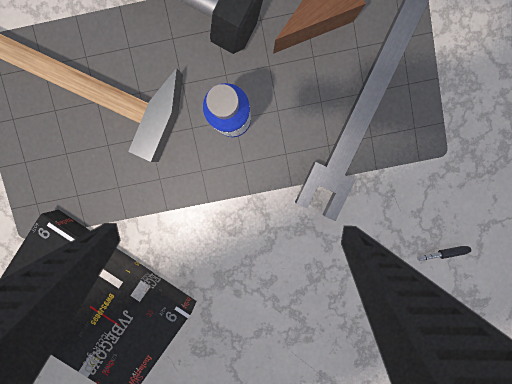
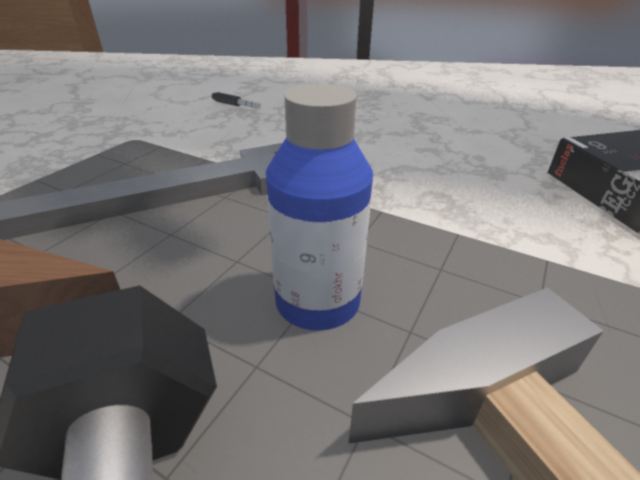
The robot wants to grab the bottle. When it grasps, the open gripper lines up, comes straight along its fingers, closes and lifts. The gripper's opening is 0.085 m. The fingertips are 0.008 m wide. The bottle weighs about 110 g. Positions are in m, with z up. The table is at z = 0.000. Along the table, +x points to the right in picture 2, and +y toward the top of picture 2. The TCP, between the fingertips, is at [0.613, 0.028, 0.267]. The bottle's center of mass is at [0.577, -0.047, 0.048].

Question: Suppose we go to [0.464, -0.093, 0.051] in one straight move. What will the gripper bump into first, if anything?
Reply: The dumbbell
